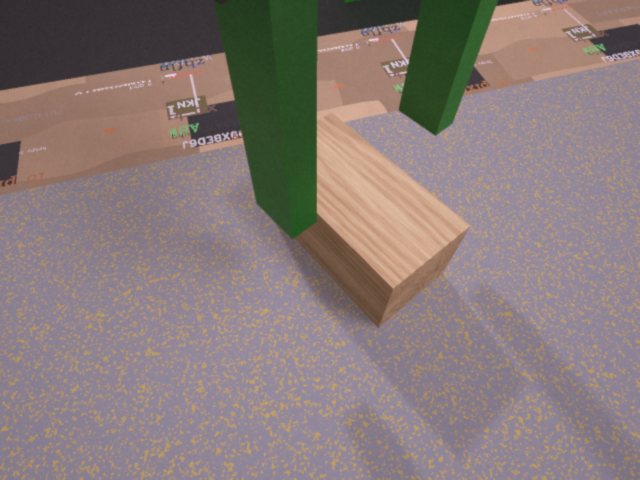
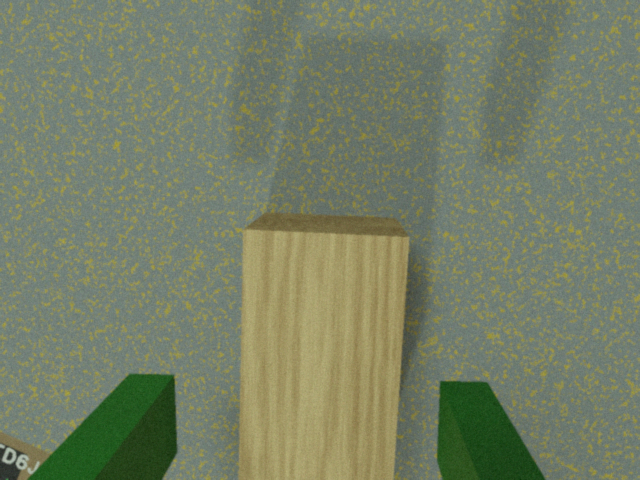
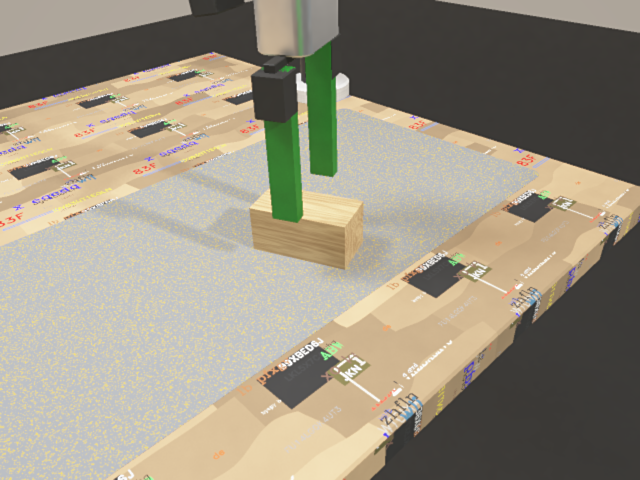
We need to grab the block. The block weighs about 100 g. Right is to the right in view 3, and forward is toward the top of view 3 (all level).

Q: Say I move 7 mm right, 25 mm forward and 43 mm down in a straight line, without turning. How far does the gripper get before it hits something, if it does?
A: About 28 mm
